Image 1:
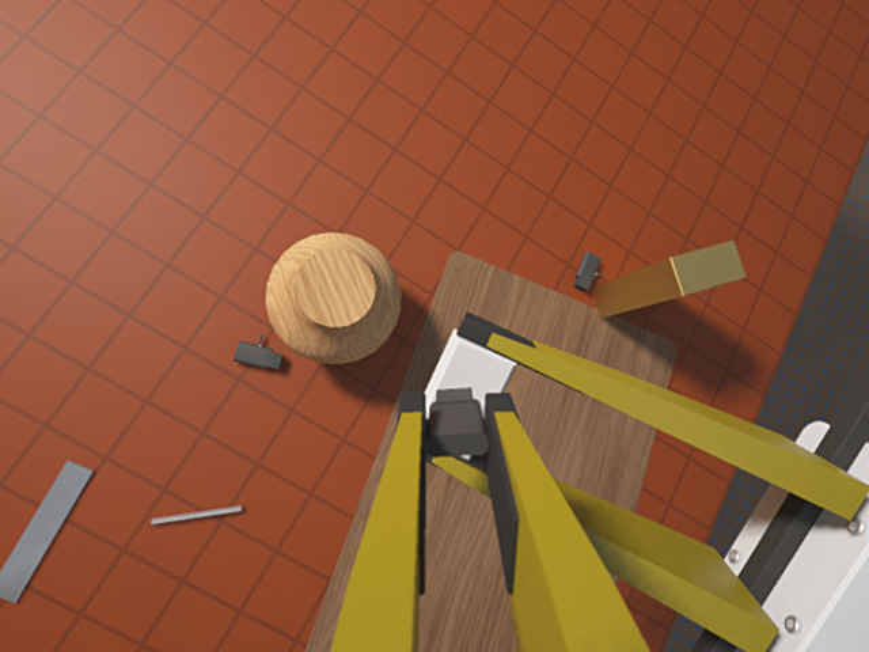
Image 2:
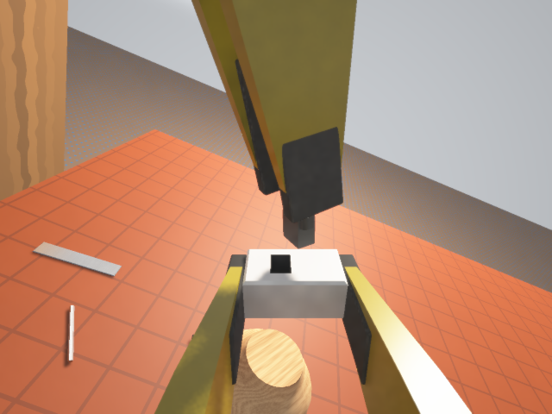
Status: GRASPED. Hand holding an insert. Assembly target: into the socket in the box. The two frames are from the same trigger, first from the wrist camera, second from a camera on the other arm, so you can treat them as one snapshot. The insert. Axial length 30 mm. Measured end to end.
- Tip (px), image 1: (454, 398)
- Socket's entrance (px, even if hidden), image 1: (456, 414)
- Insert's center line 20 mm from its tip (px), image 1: (456, 426)
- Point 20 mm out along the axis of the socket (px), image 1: (460, 441)
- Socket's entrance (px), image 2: (280, 263)
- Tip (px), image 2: (298, 240)
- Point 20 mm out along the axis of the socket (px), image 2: (281, 214)
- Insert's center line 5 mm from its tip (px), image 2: (298, 228)
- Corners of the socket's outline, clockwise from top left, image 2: (271, 254), (289, 254), (291, 273), (270, 273)
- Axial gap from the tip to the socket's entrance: 7.3 mm
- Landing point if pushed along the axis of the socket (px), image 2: (297, 256)
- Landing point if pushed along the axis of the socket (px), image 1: (453, 391)
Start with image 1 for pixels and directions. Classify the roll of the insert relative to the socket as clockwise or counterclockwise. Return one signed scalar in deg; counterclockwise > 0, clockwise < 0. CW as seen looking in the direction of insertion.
+28.4
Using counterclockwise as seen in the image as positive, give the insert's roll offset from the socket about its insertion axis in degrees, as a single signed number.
28.4
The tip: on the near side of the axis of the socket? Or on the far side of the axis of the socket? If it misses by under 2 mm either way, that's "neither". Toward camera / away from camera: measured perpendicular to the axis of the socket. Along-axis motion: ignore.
Near side
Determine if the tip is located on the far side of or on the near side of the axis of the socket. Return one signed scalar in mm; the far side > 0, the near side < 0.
-7.6
